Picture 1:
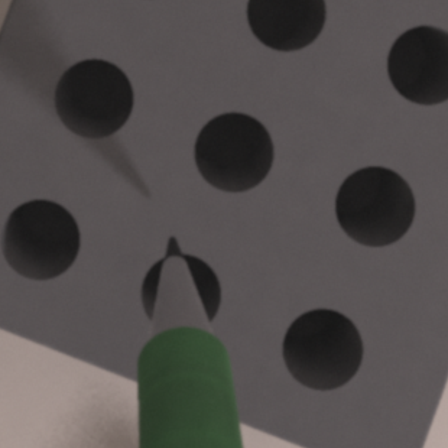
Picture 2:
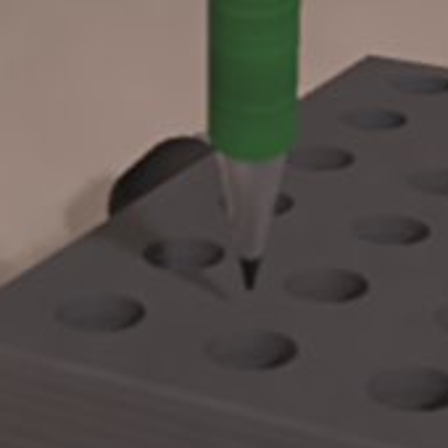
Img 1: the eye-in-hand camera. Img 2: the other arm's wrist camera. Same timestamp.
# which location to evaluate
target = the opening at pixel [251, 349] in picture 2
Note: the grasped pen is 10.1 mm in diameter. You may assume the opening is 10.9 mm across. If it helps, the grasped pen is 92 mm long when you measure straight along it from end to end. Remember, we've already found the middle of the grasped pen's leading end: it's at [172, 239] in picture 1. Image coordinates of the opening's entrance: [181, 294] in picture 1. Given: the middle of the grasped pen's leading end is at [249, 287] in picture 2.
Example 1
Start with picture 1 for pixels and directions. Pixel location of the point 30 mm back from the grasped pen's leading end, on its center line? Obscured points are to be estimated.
[187, 410]
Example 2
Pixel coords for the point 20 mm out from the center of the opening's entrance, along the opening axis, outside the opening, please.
[185, 348]
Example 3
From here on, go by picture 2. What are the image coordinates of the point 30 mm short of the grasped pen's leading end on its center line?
[252, 88]
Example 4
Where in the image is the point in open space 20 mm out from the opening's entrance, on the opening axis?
[254, 185]
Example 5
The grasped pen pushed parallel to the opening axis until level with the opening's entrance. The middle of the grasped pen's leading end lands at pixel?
[248, 317]
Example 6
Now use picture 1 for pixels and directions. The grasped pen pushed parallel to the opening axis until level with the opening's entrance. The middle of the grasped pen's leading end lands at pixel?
[171, 232]
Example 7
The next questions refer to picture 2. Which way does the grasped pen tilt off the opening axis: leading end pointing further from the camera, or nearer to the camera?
Further
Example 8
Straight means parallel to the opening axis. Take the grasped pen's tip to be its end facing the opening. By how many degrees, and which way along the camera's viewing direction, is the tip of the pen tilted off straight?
20° away from the camera
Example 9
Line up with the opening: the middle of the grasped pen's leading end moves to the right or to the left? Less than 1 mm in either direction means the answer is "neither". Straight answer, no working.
neither
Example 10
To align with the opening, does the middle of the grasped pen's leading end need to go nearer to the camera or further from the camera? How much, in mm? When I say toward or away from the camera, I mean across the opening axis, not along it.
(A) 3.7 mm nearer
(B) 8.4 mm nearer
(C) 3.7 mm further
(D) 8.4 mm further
B
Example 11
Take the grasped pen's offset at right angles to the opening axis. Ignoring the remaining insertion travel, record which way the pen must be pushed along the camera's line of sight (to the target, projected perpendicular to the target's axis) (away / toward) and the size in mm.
Toward, 8.4 mm
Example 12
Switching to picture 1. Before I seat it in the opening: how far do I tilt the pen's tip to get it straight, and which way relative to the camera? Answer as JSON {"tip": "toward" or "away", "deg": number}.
{"tip": "away", "deg": 20}
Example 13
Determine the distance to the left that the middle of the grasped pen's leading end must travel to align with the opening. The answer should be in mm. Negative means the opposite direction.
-0.6
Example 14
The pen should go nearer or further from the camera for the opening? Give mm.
Further, 8.3 mm.
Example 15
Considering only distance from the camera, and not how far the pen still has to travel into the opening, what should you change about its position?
Move it farther from the camera
